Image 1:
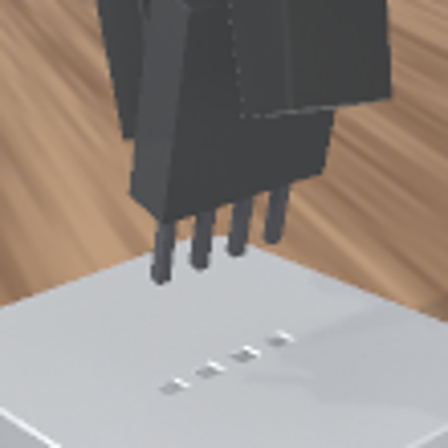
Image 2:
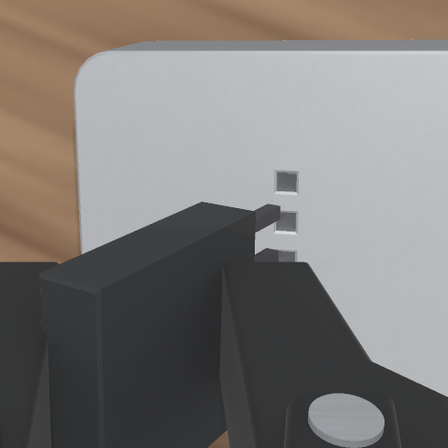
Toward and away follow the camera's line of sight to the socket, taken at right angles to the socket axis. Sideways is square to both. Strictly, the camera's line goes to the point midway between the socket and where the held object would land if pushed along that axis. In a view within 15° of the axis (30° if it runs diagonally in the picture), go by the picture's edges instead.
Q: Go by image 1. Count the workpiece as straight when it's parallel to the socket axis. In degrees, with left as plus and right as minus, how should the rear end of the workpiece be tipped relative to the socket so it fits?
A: +11°

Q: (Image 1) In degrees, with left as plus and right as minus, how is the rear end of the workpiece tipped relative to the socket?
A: -11°

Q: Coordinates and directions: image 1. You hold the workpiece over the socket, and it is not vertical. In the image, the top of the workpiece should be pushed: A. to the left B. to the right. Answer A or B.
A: A

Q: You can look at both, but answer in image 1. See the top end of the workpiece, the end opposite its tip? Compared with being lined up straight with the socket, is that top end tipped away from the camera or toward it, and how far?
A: Toward the camera, 14 degrees.
